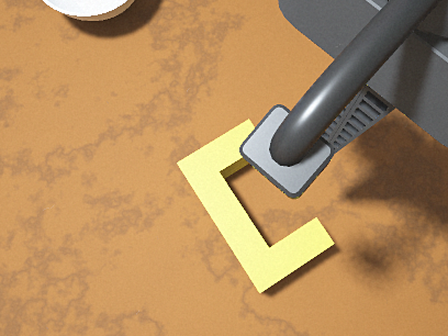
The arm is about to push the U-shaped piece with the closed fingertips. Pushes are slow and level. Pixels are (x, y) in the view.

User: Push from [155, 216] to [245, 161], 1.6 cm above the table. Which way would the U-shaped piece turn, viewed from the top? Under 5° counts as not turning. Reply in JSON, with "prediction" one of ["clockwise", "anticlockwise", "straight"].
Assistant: {"prediction": "clockwise"}
